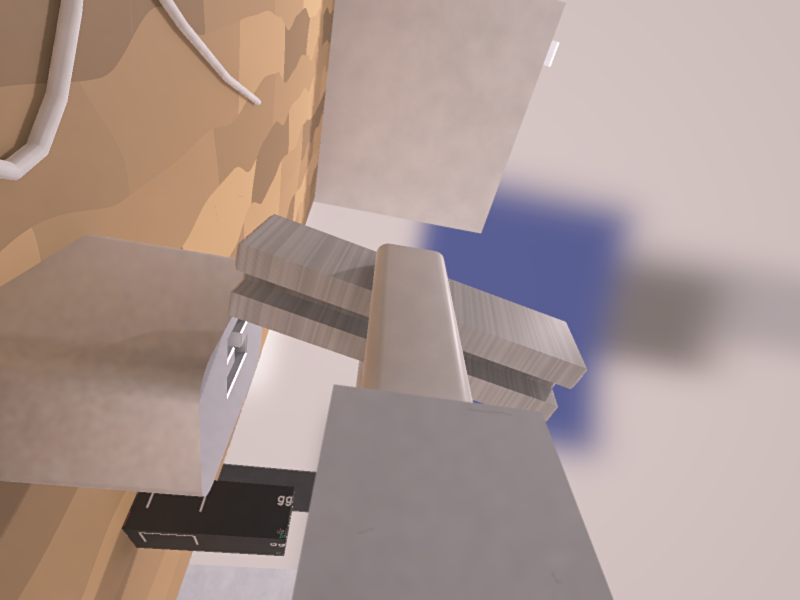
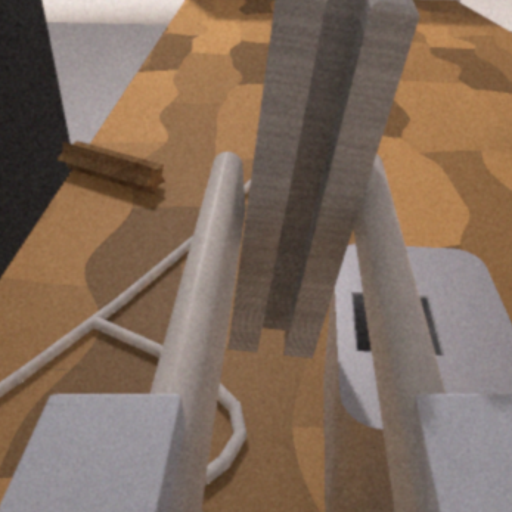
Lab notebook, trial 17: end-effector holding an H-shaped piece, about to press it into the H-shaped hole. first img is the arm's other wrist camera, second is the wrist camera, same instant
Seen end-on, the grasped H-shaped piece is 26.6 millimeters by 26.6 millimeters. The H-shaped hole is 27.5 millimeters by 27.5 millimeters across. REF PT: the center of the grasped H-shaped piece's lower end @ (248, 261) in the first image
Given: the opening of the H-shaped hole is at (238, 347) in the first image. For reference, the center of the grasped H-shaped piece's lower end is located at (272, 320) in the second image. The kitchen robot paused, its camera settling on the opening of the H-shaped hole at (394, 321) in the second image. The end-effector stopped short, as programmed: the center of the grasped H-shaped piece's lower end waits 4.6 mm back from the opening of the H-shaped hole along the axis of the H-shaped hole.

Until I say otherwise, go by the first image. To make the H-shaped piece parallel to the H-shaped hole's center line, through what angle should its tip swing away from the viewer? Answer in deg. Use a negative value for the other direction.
-3
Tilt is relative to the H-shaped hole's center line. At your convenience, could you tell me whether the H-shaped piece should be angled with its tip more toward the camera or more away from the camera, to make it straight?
Toward
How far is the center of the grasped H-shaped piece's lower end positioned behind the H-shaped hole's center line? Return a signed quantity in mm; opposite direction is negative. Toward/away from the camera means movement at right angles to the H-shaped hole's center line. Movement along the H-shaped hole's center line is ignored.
-30
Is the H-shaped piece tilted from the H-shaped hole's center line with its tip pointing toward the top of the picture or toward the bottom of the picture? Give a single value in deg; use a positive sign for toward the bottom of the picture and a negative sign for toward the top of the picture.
-11
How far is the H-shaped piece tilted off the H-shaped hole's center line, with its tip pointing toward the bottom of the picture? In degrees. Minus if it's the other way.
-11
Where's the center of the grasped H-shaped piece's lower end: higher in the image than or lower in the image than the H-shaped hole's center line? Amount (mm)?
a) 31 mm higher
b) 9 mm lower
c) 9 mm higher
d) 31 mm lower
a
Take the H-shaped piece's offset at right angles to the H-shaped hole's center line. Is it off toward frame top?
Yes
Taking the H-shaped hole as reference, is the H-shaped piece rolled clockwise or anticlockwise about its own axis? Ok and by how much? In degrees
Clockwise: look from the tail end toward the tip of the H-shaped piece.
2° anticlockwise
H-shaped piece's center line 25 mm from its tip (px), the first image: (320, 287)
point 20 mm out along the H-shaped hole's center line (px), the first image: (289, 353)
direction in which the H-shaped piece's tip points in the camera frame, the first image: [-0.94, -0.34, -0.09]
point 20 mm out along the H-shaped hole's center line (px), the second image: (402, 276)
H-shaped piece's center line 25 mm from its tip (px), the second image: (282, 270)
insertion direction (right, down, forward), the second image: [-0.03, 0.87, 0.49]
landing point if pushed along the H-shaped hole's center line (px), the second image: (272, 331)
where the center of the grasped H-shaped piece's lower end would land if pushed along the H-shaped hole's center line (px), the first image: (234, 259)
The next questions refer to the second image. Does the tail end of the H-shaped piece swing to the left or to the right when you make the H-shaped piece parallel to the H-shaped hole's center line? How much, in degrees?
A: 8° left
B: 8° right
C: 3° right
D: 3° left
A
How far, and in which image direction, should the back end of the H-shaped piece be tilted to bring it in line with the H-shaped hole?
8° to the left
